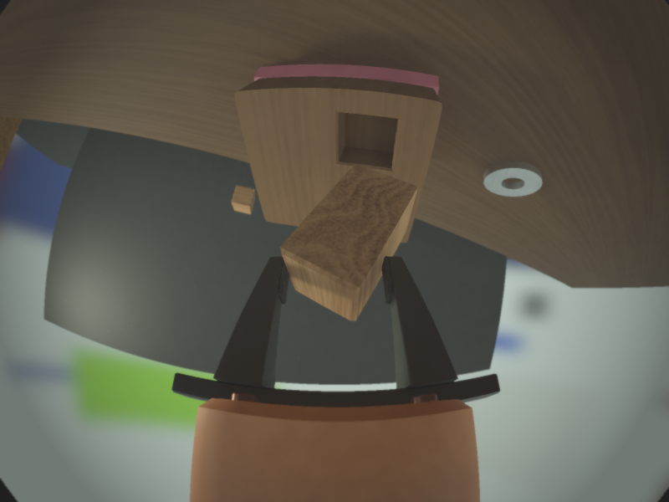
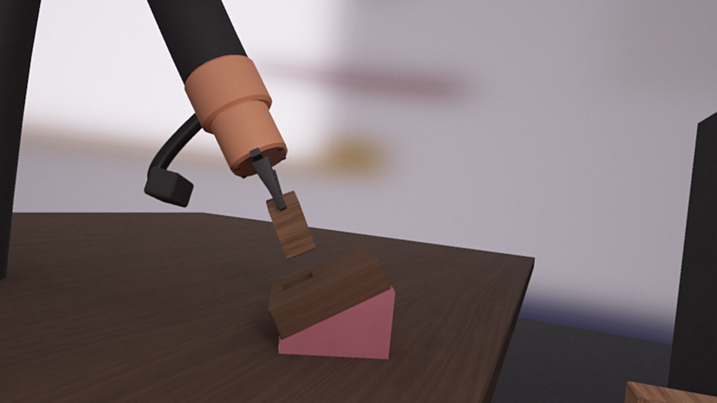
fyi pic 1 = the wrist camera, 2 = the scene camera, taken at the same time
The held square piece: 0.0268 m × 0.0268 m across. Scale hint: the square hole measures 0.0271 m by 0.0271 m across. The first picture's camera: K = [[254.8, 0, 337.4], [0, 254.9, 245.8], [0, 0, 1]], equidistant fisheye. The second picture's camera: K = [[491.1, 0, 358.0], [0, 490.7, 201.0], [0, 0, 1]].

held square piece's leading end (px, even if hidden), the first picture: (383, 197)
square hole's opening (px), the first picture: (366, 142)
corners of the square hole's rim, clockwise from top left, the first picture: (337, 113), (398, 119), (391, 169), (338, 162)
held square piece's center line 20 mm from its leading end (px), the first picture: (362, 228)
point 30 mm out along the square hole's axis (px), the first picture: (356, 177)
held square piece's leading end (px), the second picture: (299, 248)
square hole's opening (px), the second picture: (297, 280)
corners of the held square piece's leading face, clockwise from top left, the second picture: (285, 247), (310, 238), (314, 249), (288, 259)
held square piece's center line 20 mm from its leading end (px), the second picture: (292, 229)
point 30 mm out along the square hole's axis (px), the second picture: (283, 249)
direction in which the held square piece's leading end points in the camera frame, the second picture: [0.27, 0.88, 0.40]
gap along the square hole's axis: 24 mm
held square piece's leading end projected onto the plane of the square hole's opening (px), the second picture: (310, 272)
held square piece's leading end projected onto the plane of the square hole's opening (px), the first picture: (387, 168)

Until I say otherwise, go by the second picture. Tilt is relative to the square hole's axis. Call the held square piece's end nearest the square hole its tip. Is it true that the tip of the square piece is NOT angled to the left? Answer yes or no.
no

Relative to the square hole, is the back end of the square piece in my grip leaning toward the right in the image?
Yes

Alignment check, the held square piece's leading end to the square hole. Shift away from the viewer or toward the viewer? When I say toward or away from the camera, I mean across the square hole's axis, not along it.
toward

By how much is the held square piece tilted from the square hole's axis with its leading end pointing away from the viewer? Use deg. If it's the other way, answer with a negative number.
+19

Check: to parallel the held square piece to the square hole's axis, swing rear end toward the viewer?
no
